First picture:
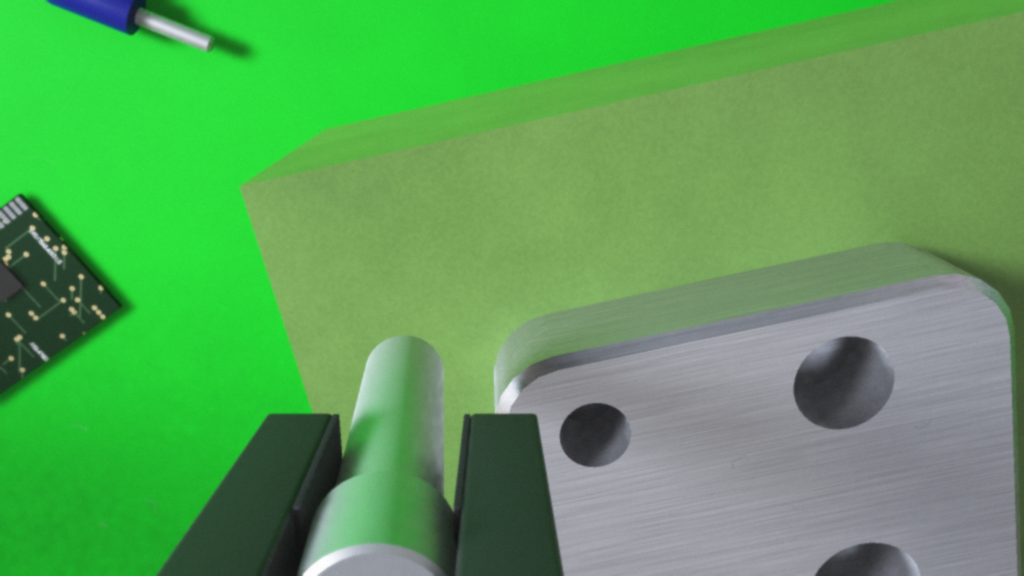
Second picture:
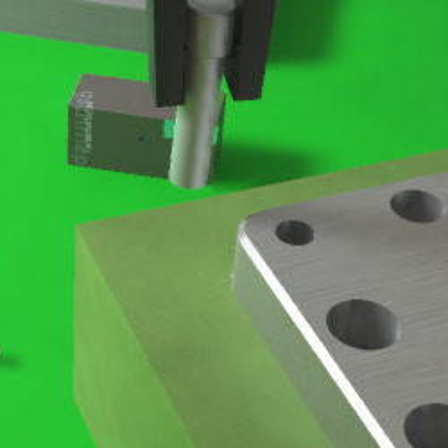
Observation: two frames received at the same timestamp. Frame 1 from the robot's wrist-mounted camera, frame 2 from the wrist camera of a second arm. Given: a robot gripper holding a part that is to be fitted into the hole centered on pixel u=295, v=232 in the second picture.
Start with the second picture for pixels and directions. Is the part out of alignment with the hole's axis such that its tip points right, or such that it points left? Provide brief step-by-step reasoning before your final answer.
Tip at x=188, y=178
50 mm back along its center line: x=210, y=10
If it were straight, that would be at x=202, y=14
The difference has a component of 7.4 px right
At about 4.05 px/mm, that's 7.4 / 4.05 = 1.8 mm
Its rear end leans asin(1.8 / 50) = 2° that way, so its tip points left
Final answer: left

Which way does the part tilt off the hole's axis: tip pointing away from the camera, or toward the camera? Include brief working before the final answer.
If it were straight, the part would be seen about 54° from end-on
It's seen about 57° from end-on
Its rear end leans 57 - 54 = 3° away from the camera, so its tip points toward the camera
Final answer: toward

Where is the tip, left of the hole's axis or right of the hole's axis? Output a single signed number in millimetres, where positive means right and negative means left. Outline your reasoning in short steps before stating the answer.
Tip at x=188, y=178, hole at x=295, y=232
Gap along the axis ≈ 9.4 mm
Pushed straight in, it lands at x=185, y=205
Its miss has a component of 111.8 px left
Scale that way ≈ 3.65 px/mm
Offset = 111.8 / 3.65 = 30.6 mm
Final answer: -30.6

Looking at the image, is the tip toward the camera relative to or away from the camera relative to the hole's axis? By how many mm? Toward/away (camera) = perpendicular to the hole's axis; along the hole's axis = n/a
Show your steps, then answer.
The second picture: tip at x=188, y=178, hole at x=295, y=232
The first picture: tip at x=404, y=372, hole at x=595, y=435
Let g be the gap along the axis, d the offset away from the second picture's camera, and s the offset to the right in the second picture
s ≈ -30.6 mm
In the second picture it looks 10.2 mm out along the axis: 0.79 g + 0.62 d + 0.04 s = 10.2
In the first picture it looks -14.4 mm out along the axis: 0.48 g - 0.75 d + 0.46 s = -14.4
Solving: g = 9.4 mm, d = 6.4 mm
Final answer: away, 6.4 mm
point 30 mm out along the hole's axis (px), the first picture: x=627, y=556
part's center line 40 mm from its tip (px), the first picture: x=385, y=535
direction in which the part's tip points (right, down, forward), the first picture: [-0.08, -0.27, 0.96]
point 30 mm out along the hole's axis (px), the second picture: x=309, y=141
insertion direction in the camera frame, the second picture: [-0.03, 0.75, 0.66]
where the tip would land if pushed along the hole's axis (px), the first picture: x=410, y=346

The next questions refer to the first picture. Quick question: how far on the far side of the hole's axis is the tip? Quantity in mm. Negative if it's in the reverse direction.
-16.2

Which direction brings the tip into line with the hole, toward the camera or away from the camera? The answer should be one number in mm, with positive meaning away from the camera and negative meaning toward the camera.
16.2

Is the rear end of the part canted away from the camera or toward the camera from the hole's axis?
toward

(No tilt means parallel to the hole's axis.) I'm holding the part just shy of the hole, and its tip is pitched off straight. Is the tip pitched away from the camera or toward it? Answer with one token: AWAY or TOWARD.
AWAY
